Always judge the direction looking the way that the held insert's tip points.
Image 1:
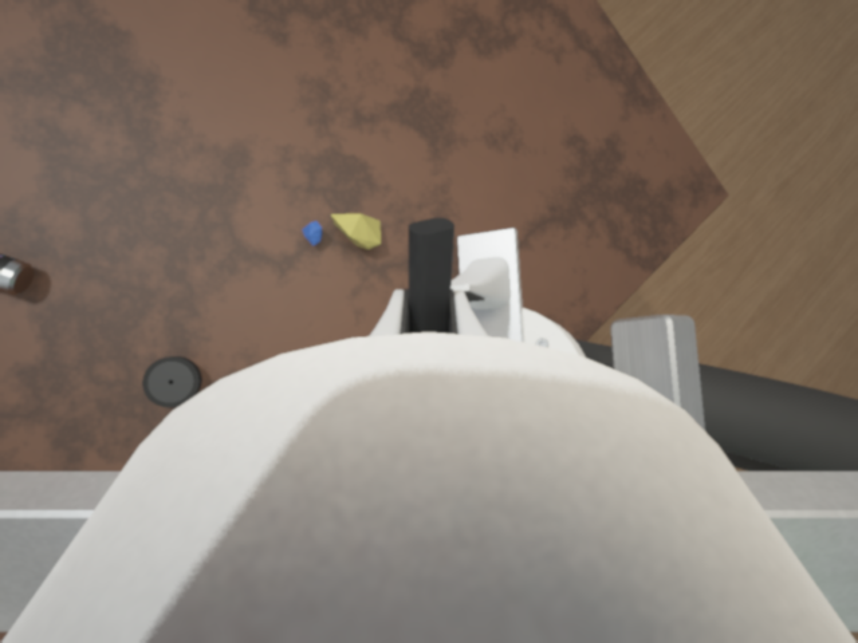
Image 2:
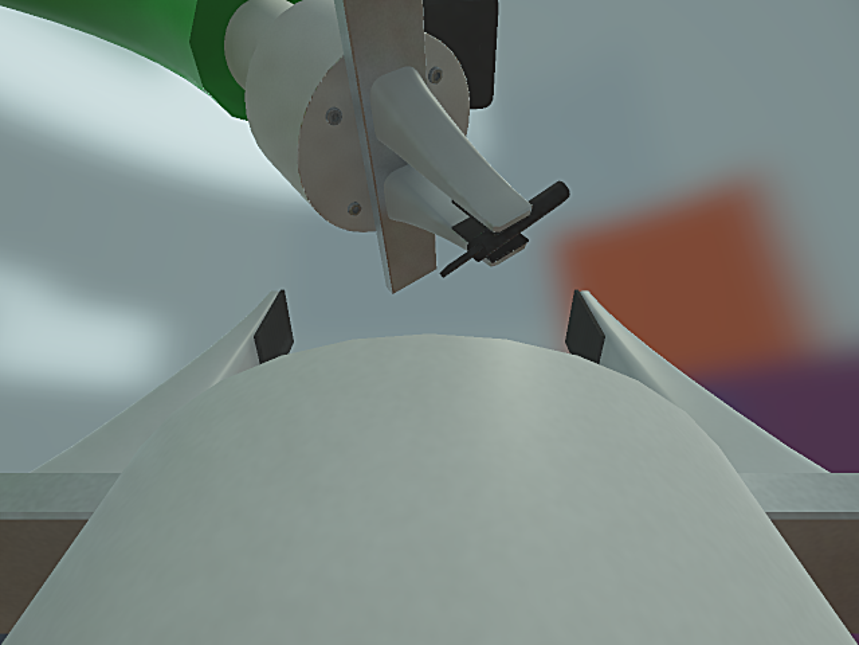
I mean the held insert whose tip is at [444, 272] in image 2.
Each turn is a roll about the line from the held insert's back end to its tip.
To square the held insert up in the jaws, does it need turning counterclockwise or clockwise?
clockwise
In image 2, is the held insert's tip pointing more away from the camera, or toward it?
toward
